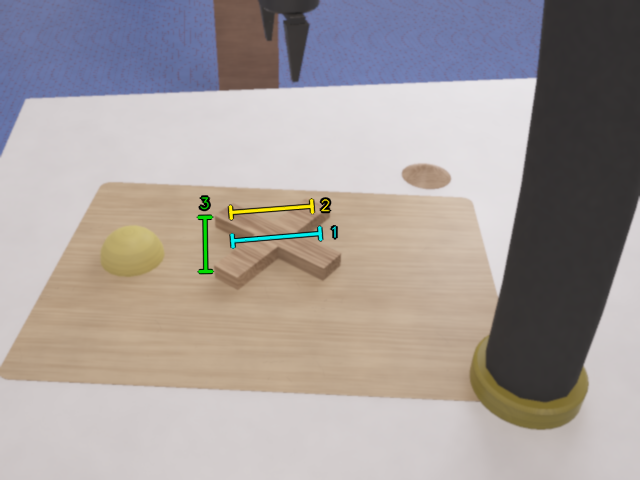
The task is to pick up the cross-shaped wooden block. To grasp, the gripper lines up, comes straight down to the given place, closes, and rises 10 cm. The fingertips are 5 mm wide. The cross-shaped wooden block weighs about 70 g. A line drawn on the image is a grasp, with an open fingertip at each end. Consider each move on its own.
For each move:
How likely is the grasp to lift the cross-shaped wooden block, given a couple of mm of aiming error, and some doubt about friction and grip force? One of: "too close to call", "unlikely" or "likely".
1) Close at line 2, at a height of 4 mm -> unlikely
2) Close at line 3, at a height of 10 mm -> unlikely
